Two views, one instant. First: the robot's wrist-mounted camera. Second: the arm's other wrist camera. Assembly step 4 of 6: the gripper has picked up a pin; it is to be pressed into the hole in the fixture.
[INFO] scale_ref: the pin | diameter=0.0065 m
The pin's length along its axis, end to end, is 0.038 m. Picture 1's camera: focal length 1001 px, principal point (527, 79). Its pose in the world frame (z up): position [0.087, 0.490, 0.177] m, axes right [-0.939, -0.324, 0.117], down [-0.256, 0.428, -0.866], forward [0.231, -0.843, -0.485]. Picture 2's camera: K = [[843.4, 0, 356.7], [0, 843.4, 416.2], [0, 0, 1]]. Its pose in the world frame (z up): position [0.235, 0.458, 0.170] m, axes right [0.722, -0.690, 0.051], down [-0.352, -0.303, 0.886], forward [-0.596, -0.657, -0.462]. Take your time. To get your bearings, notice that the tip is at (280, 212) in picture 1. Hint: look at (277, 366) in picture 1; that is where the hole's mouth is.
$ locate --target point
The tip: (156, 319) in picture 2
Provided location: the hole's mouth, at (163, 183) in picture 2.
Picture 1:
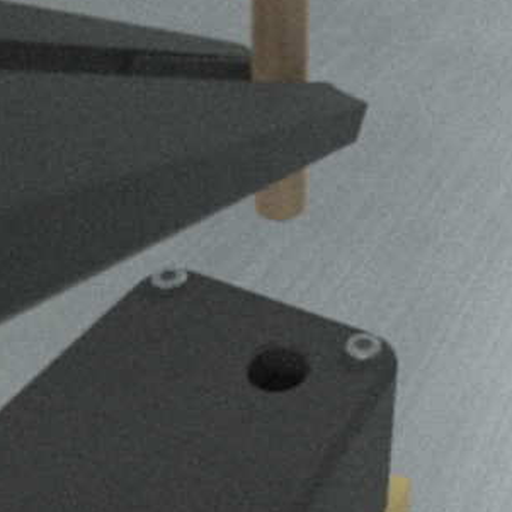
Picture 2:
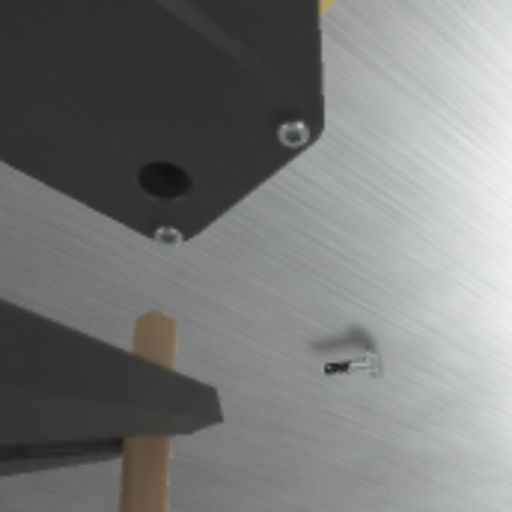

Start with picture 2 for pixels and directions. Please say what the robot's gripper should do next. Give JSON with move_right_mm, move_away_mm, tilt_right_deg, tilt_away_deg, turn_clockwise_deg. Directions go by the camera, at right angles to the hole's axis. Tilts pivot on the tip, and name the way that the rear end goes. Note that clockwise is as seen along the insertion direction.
{"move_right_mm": -0.4, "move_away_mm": -0.4, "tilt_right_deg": 0, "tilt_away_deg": 0, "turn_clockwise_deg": 0}
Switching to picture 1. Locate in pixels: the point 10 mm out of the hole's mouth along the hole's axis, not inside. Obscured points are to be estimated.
(277, 312)
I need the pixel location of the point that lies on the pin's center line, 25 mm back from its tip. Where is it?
(280, 39)
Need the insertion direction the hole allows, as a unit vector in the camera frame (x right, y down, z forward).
[-0.12, 0.87, 0.49]
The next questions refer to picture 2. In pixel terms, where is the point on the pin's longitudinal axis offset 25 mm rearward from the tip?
(145, 470)
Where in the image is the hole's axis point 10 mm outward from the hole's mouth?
(159, 230)
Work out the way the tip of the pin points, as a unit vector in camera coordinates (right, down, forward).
[-0.05, -0.89, 0.46]
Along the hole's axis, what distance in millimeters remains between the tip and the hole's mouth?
26.7 mm
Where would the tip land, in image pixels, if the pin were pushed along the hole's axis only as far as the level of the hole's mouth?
(166, 185)
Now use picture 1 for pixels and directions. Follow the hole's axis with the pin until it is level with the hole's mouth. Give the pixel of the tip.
(280, 363)
